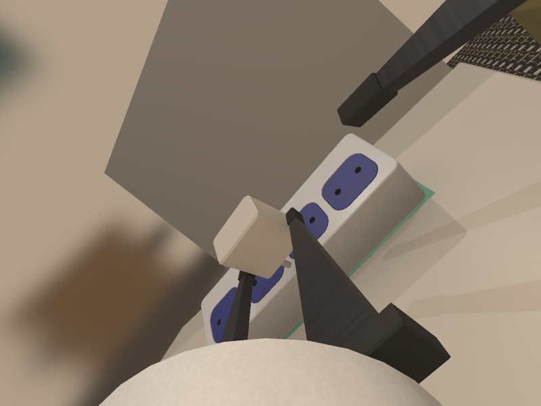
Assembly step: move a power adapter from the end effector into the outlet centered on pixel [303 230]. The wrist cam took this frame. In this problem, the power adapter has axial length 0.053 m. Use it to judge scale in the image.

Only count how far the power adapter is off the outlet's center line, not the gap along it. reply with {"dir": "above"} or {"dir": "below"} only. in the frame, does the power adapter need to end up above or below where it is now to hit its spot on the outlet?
{"dir": "above"}
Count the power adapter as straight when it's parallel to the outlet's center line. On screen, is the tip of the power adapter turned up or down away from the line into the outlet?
up
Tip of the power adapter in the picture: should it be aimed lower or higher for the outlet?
lower
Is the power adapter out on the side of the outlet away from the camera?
No
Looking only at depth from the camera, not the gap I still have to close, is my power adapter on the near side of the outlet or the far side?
It's on the near side.
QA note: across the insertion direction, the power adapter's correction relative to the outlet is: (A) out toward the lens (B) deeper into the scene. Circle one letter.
B
